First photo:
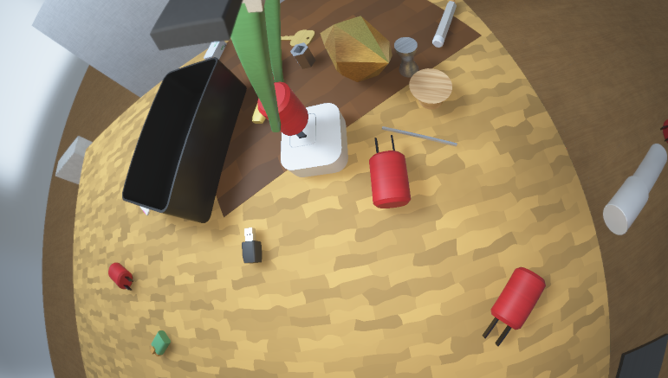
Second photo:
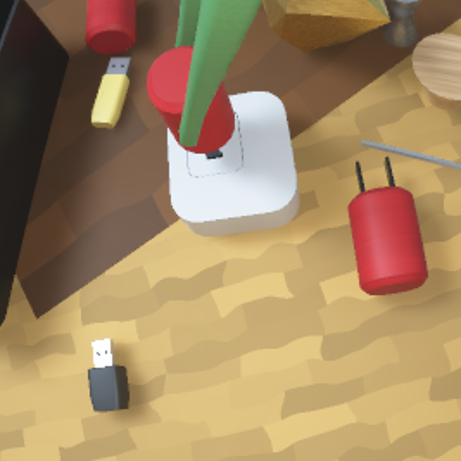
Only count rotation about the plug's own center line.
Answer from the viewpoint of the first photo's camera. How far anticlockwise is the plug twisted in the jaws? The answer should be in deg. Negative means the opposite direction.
0

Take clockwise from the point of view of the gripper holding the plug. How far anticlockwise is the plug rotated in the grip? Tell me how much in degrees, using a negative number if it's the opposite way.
0

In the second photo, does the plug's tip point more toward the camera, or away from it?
Away
